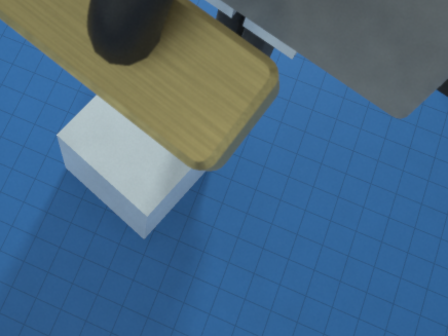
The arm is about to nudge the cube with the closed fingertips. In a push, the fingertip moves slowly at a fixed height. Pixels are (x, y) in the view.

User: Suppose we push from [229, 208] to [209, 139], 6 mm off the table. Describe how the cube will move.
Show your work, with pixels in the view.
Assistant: In the view, it goes mostly up.
The center of mass is at [141, 149]. Projected to the push's height, it's at [140, 160].
The push's line passes right of the center of mass.
Pushing up, right of the center of mass, turns it counterclockwise.
Answer: It slides, and turns counterclockwise by about 30° (seen from above).
